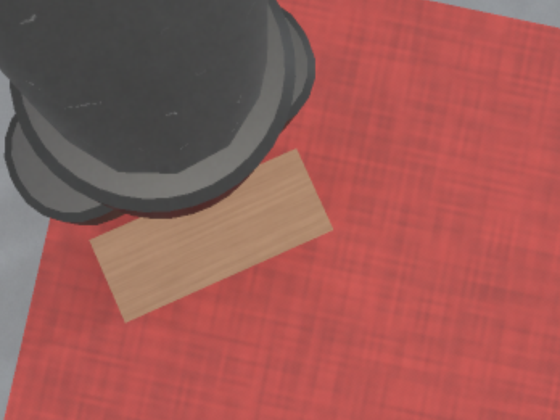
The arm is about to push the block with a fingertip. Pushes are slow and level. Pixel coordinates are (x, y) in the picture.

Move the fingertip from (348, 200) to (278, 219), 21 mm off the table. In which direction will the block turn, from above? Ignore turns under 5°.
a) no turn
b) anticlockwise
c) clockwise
a

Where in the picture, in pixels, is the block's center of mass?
(210, 235)

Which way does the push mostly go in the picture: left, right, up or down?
left
